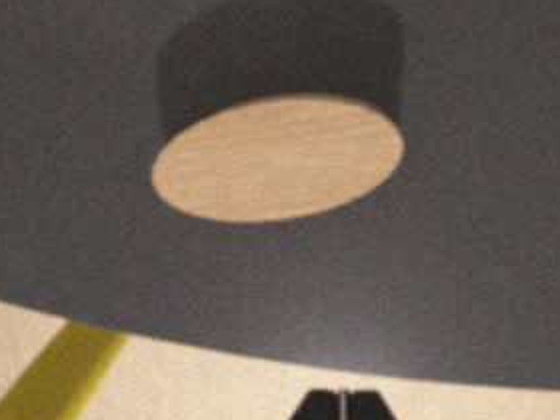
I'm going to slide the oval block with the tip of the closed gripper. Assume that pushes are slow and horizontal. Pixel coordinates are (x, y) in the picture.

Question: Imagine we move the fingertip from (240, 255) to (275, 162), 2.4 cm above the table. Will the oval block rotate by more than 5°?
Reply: No
